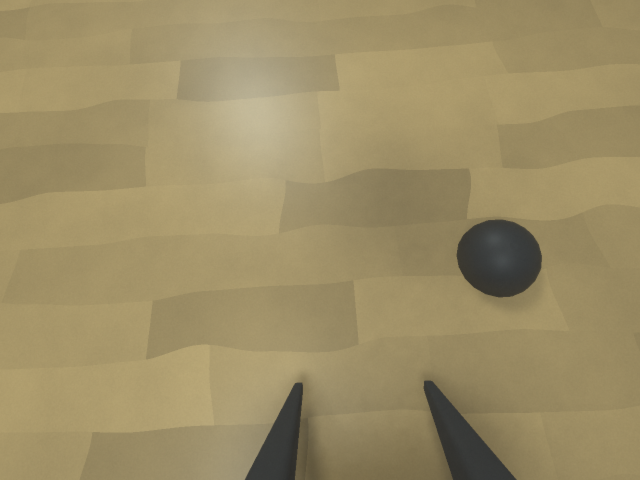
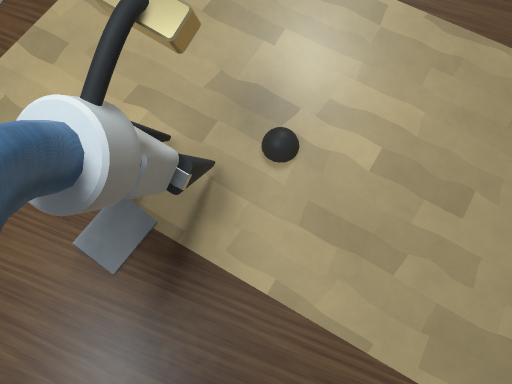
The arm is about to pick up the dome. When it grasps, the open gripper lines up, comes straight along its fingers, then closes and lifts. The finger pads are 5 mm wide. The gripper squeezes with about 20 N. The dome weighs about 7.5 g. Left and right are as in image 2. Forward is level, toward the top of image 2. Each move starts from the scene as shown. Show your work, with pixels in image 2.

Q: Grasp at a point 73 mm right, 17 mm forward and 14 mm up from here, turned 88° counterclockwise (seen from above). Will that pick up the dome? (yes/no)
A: Open fingertips: (254, 145) and (283, 108)
Their height above the table: 24 mm
Way in: clear.
Between the pads: nothing. They close 8 mm to the side of it.
Answer: no

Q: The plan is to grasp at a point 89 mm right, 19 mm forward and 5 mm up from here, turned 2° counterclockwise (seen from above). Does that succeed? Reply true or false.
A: Open fingertips: (264, 118) and (308, 141)
Their height above the table: 14 mm
Way in: clear.
The fingers overlap it by 5 mm from their tips.
They meet a corner or a slope.
That's too steep for friction to hold.
Answer: false

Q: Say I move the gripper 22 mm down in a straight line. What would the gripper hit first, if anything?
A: Path of the gripper's tip: (191, 150) to (193, 161)
Height above the table: 9 mm to -13 mm
After 9 mm, a finger hits the table at (212, 169).
Answer: The table

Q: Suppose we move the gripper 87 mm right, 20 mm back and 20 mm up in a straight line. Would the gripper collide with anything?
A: Path of the gripper's tip: (191, 150) to (285, 159)
Height above the table: 9 mm to 29 mm
Nothing is in the way.
Answer: No
